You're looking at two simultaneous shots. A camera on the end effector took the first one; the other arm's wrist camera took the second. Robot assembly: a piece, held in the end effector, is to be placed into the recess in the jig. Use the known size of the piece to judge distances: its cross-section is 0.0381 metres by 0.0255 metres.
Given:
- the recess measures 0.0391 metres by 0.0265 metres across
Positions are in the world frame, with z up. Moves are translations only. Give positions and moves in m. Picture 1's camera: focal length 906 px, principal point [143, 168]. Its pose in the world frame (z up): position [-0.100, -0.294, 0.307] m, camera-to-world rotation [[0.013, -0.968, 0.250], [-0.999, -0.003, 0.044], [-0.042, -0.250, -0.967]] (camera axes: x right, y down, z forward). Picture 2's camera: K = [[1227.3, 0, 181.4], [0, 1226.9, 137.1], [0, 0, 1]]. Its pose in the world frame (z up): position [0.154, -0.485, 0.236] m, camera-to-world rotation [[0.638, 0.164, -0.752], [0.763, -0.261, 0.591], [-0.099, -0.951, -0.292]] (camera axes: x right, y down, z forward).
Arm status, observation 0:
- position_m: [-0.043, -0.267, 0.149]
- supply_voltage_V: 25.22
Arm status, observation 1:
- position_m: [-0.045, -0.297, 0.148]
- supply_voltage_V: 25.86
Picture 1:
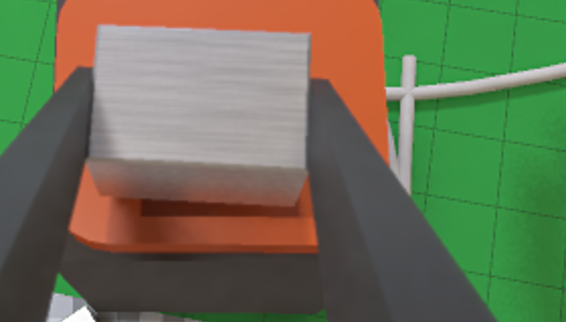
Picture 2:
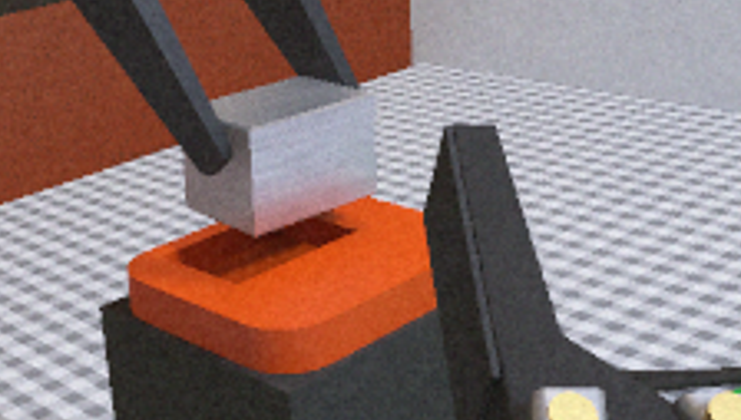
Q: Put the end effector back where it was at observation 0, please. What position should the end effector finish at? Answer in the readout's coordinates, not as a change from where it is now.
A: [-0.043, -0.267, 0.149]
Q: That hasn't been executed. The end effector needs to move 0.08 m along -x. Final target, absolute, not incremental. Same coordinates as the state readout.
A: [-0.125, -0.297, 0.148]
